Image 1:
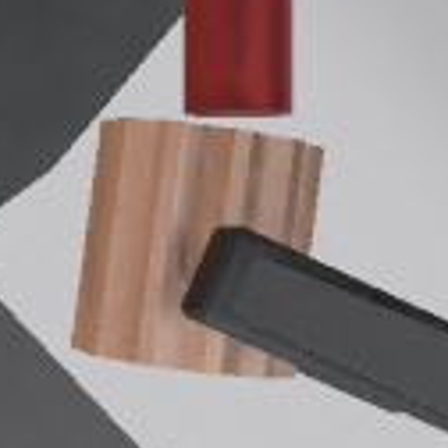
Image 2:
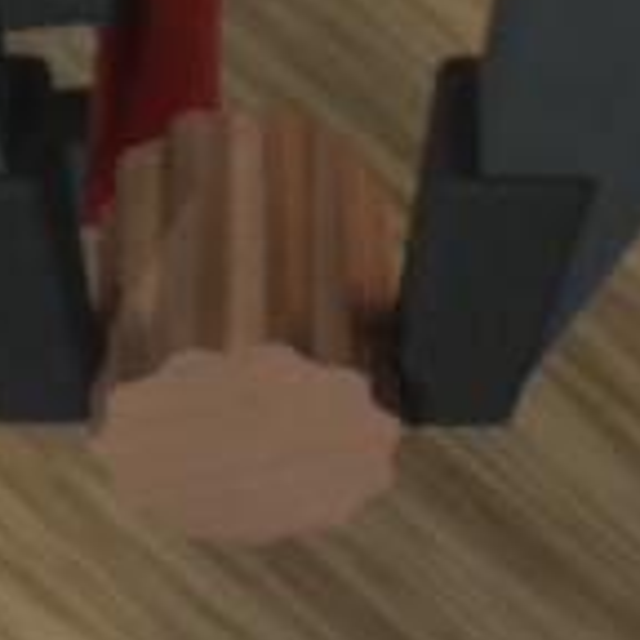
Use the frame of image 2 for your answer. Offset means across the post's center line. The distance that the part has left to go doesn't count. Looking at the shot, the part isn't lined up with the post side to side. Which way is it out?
Right
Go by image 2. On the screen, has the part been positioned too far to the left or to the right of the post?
It has been positioned too far to the right.
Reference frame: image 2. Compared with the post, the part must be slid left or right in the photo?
Left
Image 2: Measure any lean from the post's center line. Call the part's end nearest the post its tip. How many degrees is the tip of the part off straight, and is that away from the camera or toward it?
8°, toward the camera
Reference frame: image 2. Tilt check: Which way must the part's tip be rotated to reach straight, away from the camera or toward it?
The tip must be rotated 8° away from the camera.
